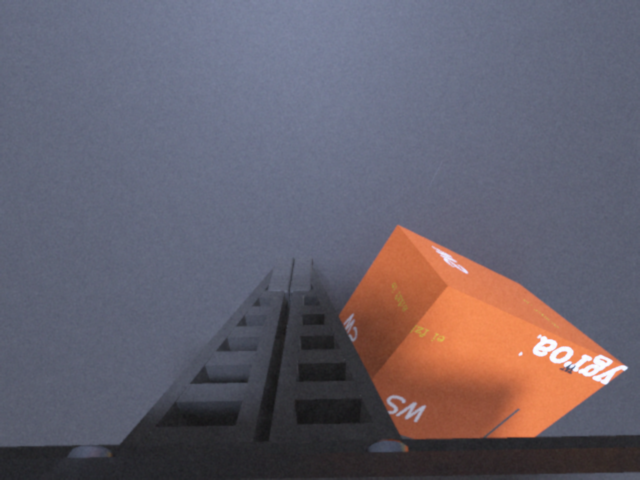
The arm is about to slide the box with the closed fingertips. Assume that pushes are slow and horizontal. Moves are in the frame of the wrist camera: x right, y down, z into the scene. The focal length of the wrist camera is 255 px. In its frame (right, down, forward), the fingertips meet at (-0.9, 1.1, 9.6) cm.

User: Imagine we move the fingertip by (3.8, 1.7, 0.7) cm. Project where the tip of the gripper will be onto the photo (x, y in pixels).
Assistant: (391, 308)

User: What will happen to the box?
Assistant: It slides along with almost no turn.
